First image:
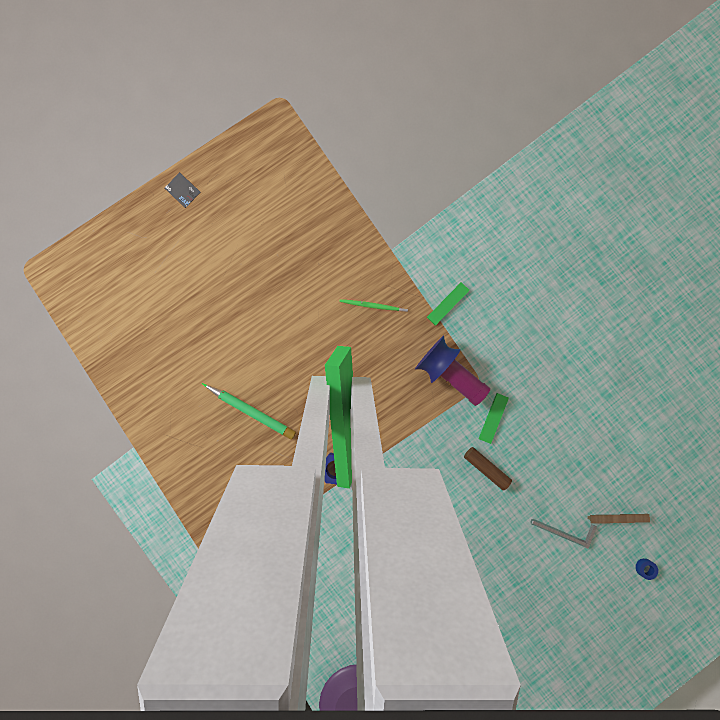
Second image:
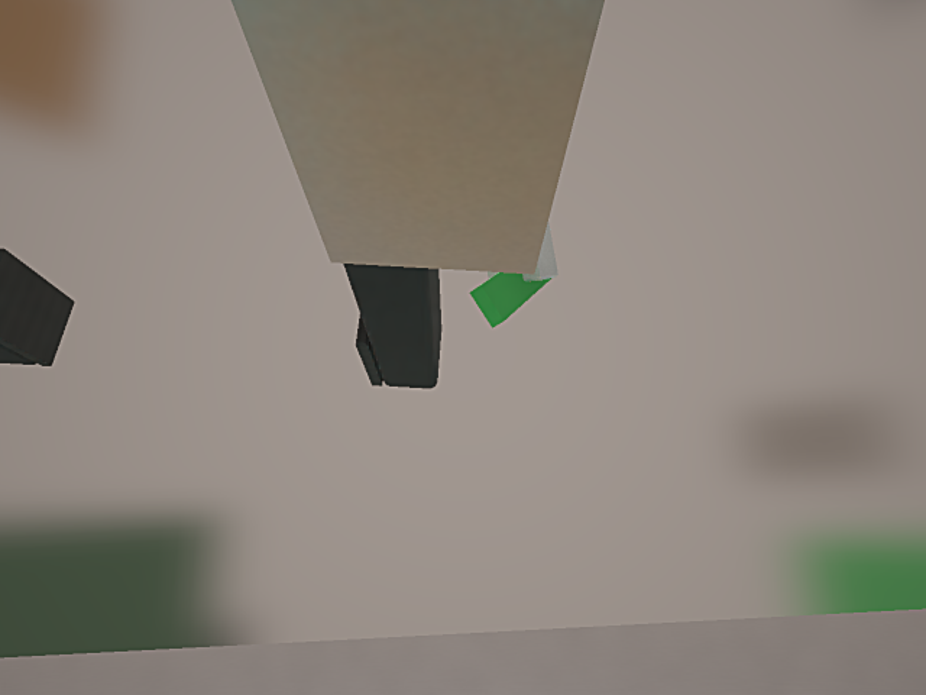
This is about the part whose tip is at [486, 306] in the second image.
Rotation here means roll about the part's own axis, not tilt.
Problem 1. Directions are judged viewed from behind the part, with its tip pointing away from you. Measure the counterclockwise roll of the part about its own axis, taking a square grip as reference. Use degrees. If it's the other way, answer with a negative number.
-17.1

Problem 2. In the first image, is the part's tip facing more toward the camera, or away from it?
Away
